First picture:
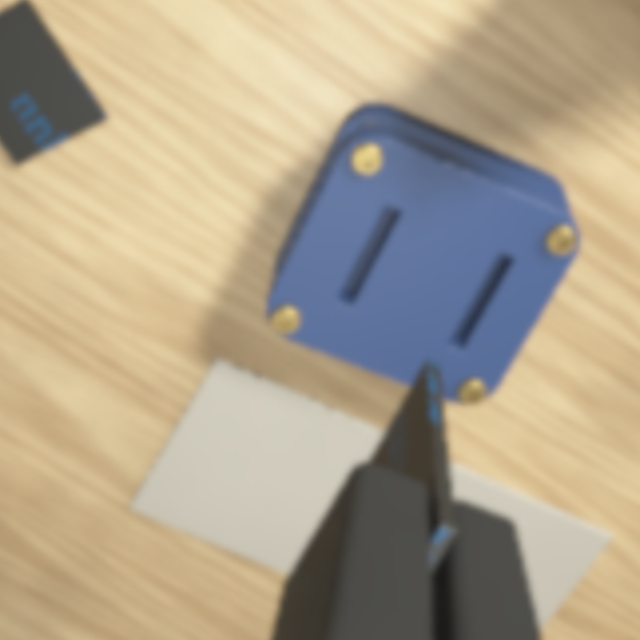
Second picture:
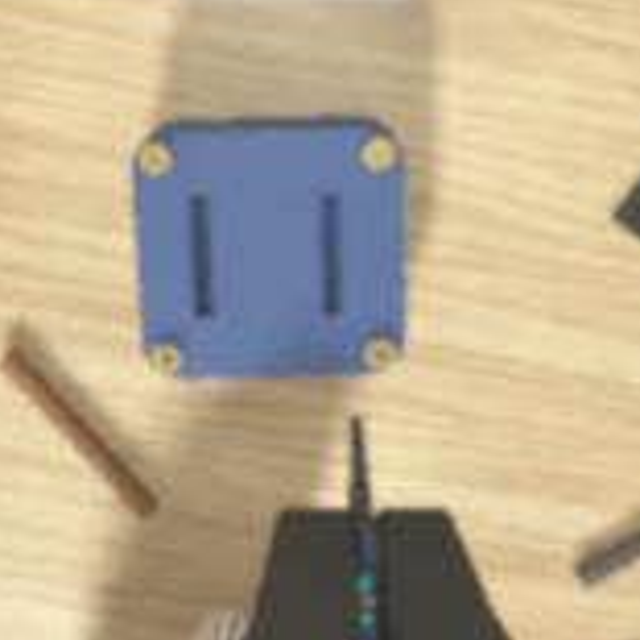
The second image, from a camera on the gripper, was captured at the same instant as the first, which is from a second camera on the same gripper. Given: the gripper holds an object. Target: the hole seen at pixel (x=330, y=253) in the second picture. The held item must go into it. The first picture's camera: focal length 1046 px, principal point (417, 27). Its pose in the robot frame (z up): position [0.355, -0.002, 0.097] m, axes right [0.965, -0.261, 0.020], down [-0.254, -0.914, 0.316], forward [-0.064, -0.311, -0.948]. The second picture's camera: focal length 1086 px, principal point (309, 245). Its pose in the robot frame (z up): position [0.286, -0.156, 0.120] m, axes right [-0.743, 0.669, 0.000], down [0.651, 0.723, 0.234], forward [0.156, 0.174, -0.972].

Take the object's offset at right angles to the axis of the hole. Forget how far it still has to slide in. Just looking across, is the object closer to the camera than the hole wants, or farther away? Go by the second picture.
farther away
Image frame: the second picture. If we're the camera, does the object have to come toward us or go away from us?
toward us
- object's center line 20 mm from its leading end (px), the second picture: (361, 569)
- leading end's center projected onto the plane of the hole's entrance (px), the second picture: (340, 333)
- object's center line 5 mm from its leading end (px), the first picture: (395, 449)
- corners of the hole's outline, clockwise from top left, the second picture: (320, 193), (338, 192), (340, 312), (323, 313)
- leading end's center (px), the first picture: (395, 426)
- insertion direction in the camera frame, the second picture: [0.00, -0.23, 0.97]
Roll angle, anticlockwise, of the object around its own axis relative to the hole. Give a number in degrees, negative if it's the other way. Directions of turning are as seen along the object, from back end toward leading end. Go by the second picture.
-1
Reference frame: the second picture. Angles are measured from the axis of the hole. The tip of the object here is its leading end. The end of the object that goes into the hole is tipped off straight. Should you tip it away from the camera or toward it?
away
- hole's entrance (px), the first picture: (368, 257)
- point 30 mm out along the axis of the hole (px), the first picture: (364, 341)
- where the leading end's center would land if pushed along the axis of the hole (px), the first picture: (395, 187)
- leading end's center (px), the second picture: (354, 491)
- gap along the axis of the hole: 73.4 mm
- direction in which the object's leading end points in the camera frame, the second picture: [0.00, -0.28, 0.96]
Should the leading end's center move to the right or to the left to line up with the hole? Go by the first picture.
left
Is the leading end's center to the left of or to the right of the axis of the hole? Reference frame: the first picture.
right
